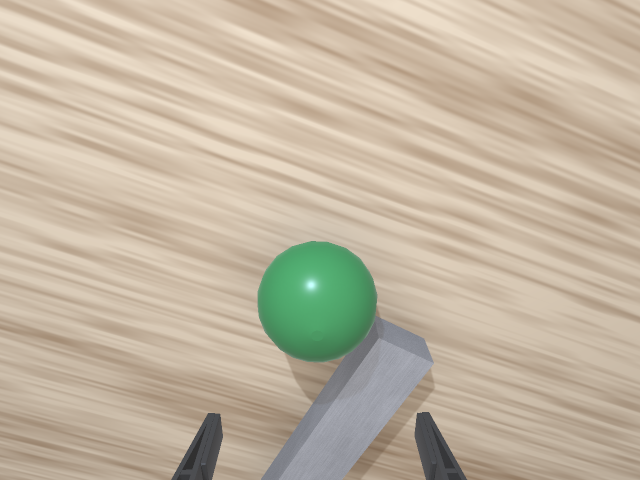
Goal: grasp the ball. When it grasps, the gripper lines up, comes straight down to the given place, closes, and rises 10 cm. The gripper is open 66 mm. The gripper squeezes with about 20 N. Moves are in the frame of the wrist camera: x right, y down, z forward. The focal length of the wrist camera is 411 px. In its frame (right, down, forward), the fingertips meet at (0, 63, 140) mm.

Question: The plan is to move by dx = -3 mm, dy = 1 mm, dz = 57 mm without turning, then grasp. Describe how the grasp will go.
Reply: The fingers miss it, and close on air.
